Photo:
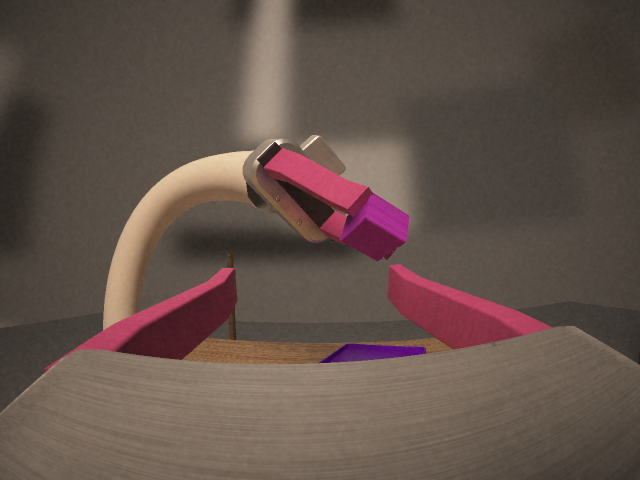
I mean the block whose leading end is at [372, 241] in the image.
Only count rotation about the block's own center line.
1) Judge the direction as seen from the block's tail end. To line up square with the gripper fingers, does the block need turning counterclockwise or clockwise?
Counterclockwise

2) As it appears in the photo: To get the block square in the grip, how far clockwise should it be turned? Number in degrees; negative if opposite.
27
